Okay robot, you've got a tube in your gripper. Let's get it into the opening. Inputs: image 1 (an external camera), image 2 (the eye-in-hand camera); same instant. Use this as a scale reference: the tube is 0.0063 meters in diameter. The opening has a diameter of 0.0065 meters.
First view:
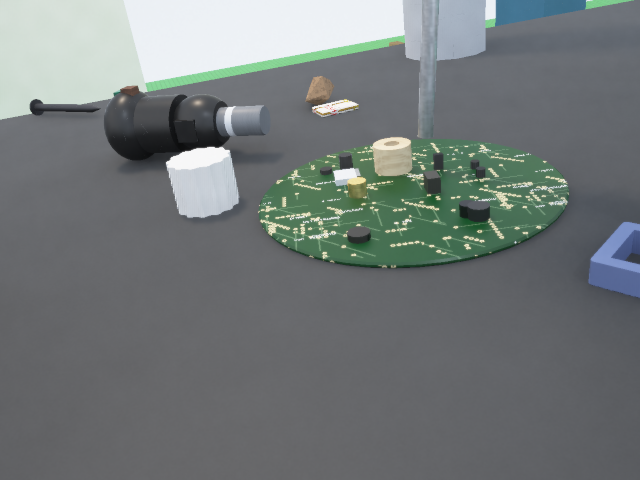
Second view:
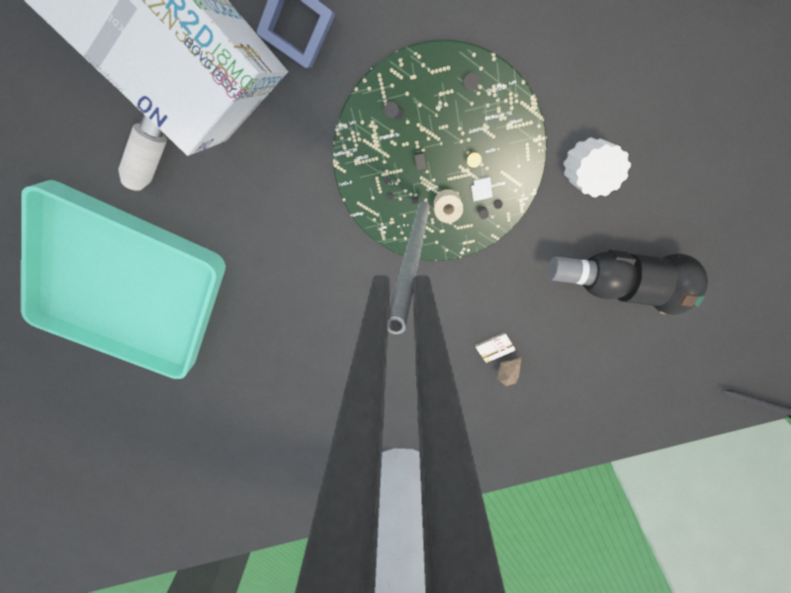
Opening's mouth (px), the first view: (391, 143)
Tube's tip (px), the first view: (425, 136)
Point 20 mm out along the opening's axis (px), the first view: (388, 95)
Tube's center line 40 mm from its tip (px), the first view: (429, 33)
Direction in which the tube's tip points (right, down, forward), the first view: [0.04, 0.88, 0.48]
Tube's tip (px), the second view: (423, 206)
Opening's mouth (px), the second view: (448, 209)
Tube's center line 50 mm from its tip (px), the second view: (415, 242)
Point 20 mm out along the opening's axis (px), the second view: (451, 221)
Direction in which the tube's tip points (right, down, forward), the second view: [0.12, -0.50, 0.86]
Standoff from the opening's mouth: 3 mm
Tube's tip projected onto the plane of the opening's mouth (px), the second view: (423, 205)
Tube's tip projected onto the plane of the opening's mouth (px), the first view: (425, 143)

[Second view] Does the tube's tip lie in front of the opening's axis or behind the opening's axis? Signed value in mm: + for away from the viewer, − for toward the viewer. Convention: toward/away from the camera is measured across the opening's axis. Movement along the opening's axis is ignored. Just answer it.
-4

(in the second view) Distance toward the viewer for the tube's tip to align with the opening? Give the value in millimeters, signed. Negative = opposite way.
-4

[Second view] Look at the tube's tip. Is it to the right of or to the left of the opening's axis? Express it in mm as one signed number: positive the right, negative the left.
-14

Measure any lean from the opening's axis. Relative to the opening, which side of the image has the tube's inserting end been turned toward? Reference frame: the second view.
Right

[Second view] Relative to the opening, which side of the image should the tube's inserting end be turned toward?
Left
